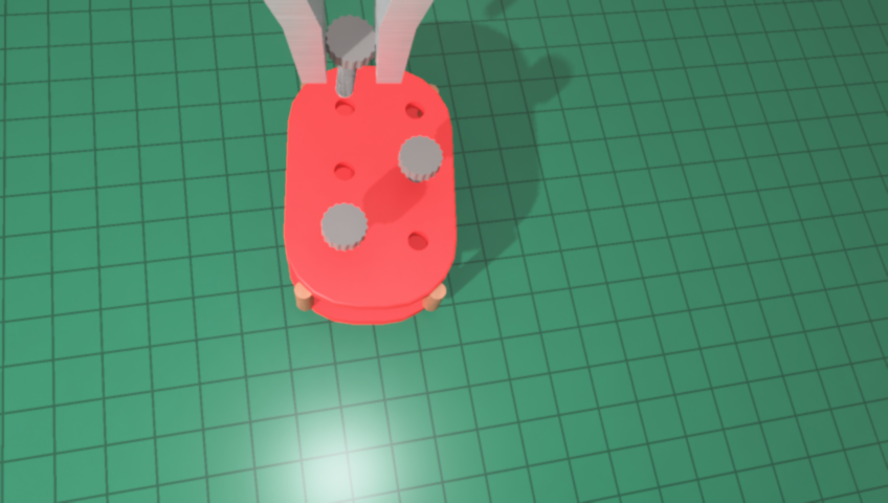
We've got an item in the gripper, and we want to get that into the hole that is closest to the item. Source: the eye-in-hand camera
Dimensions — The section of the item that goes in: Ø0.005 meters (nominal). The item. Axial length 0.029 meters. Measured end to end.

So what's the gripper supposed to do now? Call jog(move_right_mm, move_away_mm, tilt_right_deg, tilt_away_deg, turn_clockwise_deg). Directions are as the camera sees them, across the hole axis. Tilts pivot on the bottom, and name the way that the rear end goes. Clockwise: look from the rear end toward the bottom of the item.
jog(0.3, 2.3, -2, 7, 0)
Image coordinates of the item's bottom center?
(344, 89)
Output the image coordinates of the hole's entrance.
(345, 107)
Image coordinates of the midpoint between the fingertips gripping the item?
(351, 52)
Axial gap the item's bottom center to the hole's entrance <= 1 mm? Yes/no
no
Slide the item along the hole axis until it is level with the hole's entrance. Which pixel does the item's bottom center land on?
(343, 113)
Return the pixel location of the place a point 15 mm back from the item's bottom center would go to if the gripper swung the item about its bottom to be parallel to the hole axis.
(345, 58)
